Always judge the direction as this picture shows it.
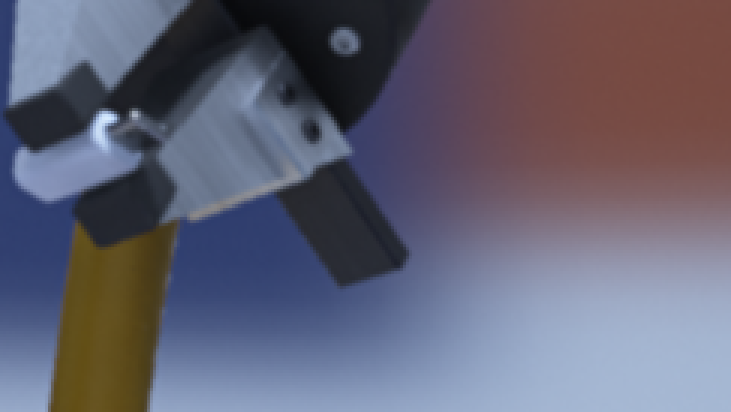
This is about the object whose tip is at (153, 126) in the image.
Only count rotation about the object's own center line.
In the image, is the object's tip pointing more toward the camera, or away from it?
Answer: toward
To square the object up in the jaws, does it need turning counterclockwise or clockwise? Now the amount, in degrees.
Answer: clockwise, 28 degrees
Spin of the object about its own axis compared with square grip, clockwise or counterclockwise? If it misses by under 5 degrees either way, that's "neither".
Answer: counterclockwise
